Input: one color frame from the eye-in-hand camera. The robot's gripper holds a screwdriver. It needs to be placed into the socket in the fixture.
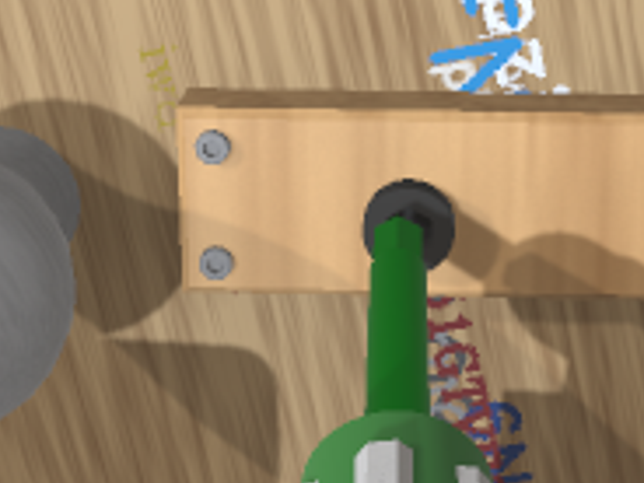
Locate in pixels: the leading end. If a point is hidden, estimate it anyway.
(397, 238)
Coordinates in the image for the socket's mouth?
(408, 232)
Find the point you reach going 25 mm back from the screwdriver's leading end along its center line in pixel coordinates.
(397, 330)
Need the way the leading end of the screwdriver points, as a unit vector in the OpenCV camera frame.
[0.00, -0.41, 0.91]
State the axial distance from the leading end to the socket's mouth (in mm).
7 mm
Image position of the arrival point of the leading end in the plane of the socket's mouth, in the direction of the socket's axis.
(399, 220)
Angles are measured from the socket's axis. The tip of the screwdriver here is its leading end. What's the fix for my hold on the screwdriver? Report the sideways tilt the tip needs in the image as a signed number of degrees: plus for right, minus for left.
3°
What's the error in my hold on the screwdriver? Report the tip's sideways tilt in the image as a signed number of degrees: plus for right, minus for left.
-3°
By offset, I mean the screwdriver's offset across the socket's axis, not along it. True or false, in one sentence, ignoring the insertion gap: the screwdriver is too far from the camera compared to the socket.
False, it is not too far from the camera.
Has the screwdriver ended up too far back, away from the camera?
No
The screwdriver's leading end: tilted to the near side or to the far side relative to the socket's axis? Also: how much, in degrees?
near side, 7 degrees
